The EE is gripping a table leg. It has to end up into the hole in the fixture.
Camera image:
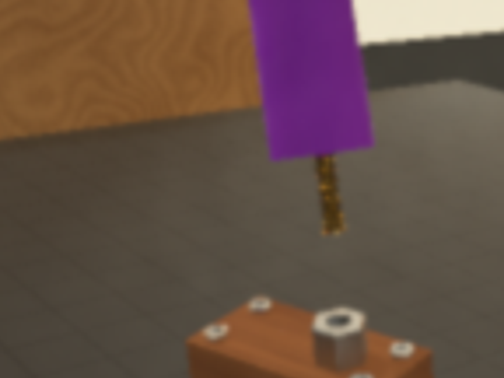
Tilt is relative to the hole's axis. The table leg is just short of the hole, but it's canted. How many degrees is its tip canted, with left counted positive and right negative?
-4.4°

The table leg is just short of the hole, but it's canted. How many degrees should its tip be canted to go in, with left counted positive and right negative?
+4.4°

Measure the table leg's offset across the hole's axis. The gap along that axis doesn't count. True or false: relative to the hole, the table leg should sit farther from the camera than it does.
False

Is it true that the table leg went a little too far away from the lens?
Yes

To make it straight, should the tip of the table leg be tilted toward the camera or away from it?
The tip should be tilted 19.4° away from the camera.

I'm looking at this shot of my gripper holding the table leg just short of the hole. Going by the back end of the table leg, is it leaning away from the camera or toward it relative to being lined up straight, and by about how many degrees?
Away from the camera, 19.4°

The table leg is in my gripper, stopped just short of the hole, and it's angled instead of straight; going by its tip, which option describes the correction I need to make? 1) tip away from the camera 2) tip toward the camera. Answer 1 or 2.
1
